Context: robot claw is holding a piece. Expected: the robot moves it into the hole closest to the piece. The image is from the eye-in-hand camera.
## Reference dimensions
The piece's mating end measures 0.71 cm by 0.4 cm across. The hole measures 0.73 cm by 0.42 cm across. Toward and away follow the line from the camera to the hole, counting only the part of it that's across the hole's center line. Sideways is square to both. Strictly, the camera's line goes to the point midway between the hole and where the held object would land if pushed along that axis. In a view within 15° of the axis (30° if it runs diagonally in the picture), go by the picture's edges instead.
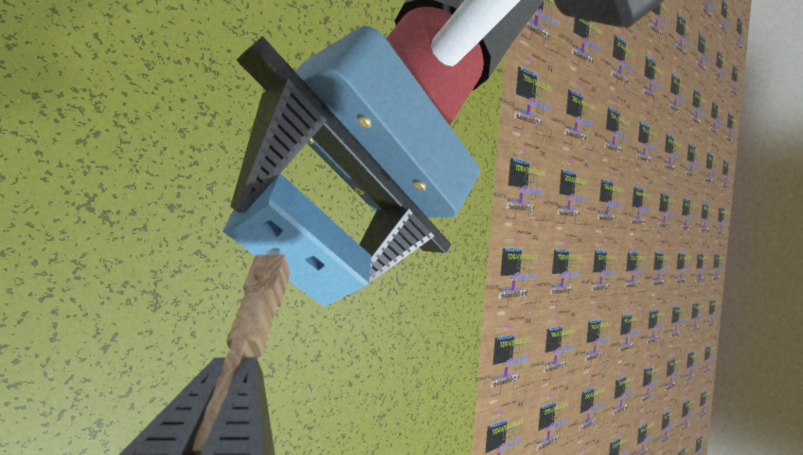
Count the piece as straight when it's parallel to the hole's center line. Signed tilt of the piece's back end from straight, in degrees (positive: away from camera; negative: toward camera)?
+2.2°
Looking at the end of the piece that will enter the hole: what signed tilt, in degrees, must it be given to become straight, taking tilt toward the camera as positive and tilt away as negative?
-2.2°
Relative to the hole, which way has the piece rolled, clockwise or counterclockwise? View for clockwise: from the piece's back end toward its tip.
clockwise
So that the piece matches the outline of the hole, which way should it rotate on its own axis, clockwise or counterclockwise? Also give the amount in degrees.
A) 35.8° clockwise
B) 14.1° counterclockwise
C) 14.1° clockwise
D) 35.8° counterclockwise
D
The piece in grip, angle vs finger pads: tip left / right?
right
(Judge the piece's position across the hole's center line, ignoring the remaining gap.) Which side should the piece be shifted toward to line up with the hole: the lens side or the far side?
the lens side
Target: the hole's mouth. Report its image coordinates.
(272, 228)
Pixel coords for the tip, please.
(277, 251)
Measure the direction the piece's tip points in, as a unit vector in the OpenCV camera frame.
[0.02, -0.67, 0.74]
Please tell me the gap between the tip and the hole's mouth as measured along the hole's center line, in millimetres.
7.9
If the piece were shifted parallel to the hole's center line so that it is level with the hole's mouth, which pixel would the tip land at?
(283, 235)
